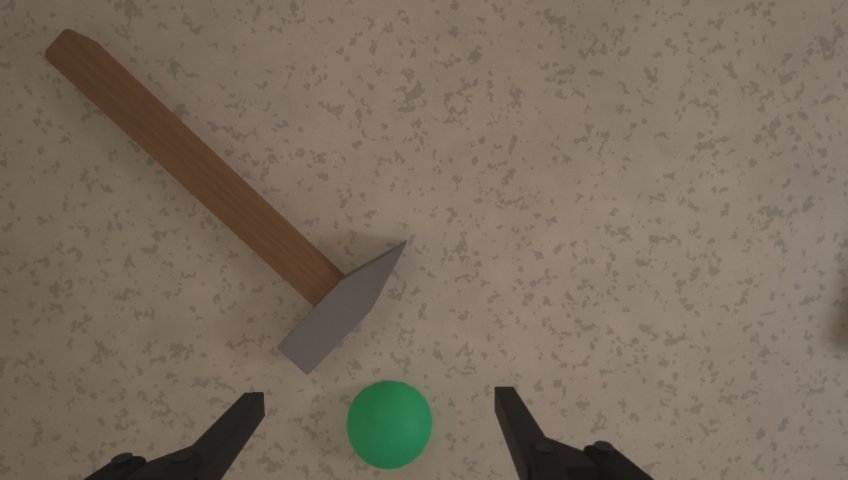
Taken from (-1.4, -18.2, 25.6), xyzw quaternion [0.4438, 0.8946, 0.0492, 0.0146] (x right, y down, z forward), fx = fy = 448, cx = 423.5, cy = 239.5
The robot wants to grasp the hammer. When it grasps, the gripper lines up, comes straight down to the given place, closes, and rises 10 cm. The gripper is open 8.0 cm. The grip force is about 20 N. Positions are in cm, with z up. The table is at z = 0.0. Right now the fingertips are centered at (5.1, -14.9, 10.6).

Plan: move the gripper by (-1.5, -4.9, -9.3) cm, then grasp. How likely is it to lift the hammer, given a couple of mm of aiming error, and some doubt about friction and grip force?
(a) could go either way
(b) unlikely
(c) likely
b

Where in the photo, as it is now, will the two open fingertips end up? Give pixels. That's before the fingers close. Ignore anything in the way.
(263, 251) and (410, 249)

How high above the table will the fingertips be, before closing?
1.3 cm
